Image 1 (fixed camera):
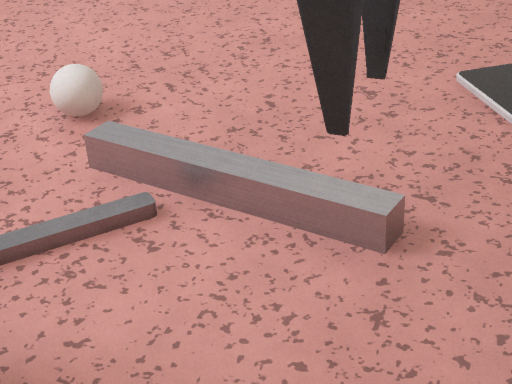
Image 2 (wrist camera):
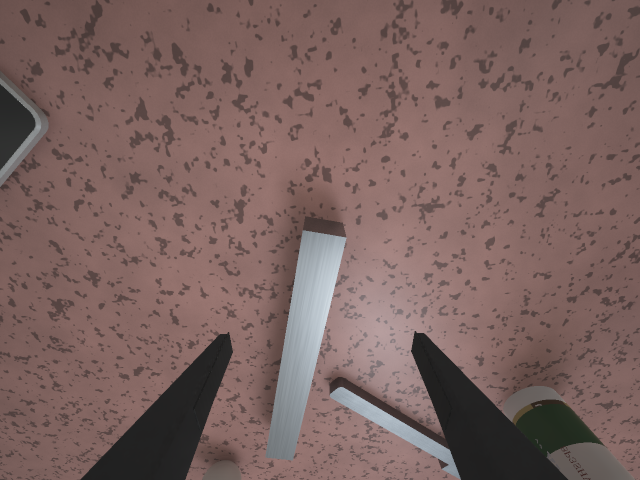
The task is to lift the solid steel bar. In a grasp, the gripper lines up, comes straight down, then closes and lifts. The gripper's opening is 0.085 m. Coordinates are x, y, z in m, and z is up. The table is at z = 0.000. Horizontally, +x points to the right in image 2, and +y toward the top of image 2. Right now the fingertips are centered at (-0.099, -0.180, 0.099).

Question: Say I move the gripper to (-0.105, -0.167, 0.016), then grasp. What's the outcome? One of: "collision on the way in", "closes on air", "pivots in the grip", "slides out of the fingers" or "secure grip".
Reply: pivots in the grip
